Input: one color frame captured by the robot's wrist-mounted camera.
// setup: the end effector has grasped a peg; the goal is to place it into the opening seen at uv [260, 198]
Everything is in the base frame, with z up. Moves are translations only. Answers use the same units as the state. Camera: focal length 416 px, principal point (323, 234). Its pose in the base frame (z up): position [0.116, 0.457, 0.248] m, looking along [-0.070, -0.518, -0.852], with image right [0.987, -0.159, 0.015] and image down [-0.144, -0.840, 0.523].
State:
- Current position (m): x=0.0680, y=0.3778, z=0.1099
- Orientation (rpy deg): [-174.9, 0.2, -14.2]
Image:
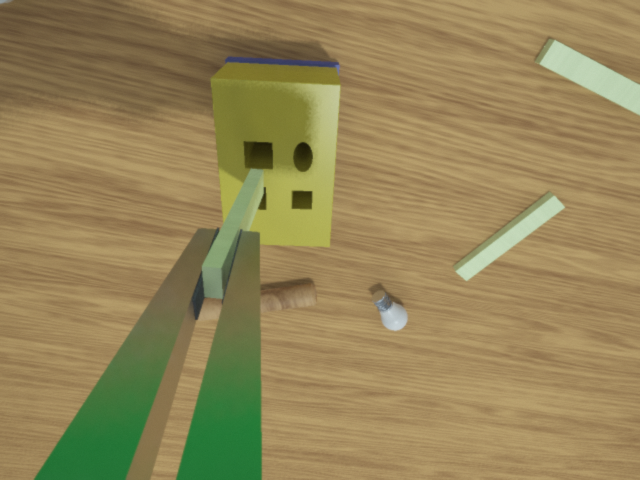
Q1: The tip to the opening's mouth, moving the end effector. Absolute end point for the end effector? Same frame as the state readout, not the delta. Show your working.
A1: Now at x=0.0680, y=0.3778, z=0.1099
Move by x=-0.0020, y=-0.0116, z=-0.0043
x: 0.0680 - 0.0020 = 0.0660
y: 0.3778 - 0.0116 = 0.3662
z: 0.1099 - 0.0043 = 0.1056
Final answer: x=0.0660, y=0.3662, z=0.1056
